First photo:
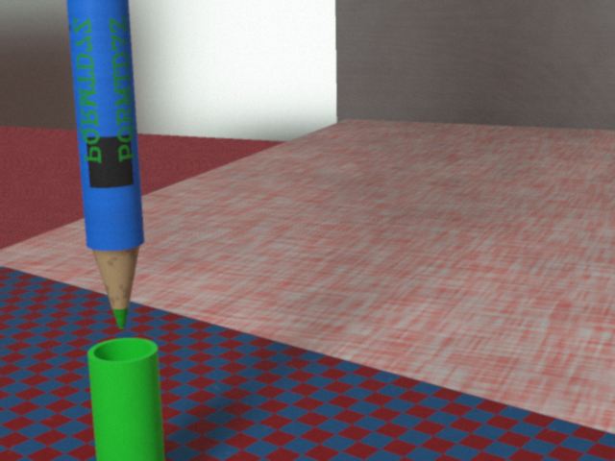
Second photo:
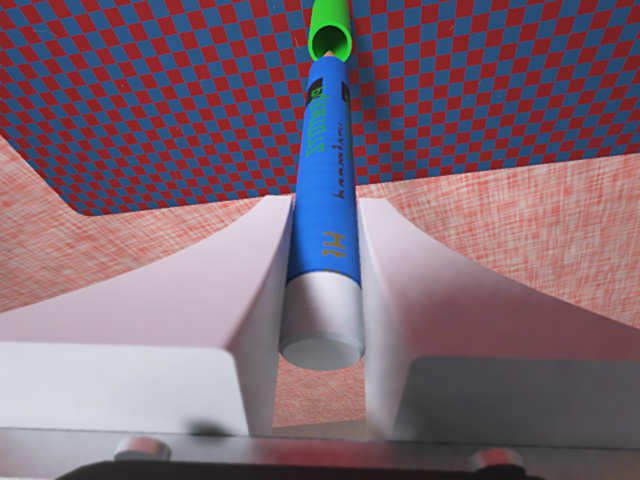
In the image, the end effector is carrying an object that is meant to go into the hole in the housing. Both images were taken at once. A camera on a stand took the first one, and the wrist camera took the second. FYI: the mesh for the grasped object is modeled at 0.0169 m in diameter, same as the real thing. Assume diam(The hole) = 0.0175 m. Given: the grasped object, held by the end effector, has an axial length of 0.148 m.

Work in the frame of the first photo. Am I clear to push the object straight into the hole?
Yes. It's lined up and straight, so guide it straight in.
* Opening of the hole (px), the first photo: [122, 350]
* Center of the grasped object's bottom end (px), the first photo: [121, 327]
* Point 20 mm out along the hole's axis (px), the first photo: [118, 287]
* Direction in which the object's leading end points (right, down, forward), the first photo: [0.02, 0.97, 0.25]
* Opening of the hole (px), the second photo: [329, 45]
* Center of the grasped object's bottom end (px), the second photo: [329, 51]
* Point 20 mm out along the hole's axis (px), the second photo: [329, 62]
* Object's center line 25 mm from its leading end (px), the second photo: [329, 75]
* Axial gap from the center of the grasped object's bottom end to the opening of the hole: 7.4 mm
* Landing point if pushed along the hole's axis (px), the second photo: [329, 45]
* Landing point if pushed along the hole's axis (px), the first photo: [123, 350]
